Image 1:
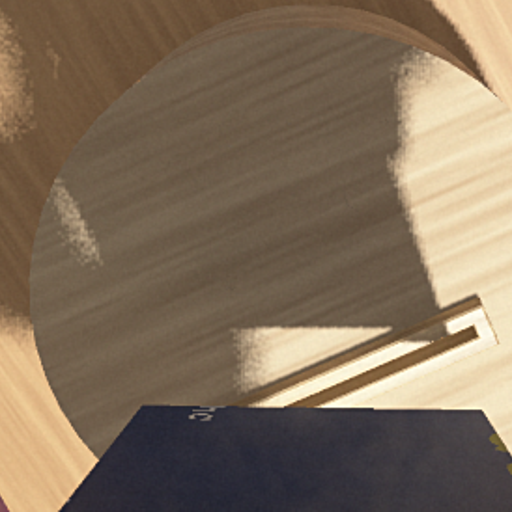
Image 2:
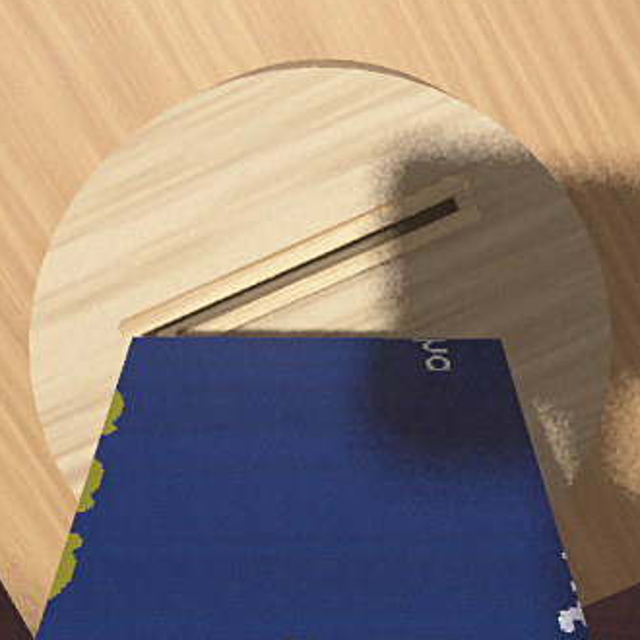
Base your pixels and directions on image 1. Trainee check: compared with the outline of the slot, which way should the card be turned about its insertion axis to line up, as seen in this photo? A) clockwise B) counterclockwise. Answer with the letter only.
B

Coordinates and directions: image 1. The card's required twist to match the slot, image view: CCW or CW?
CCW

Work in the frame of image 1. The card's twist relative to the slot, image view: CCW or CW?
CW

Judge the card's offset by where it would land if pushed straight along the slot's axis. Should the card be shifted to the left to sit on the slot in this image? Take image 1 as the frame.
No

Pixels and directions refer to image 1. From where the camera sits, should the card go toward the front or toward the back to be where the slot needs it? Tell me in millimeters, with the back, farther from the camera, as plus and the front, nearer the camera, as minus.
+6 mm

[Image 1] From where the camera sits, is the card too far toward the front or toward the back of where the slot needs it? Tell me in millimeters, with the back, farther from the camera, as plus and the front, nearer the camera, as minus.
-6 mm

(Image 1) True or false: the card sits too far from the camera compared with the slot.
False

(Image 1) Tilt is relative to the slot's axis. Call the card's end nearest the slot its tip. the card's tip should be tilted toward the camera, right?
yes

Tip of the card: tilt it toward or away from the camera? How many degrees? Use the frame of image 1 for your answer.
Toward, 17°

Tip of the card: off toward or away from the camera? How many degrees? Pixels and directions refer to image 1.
Away, 17°
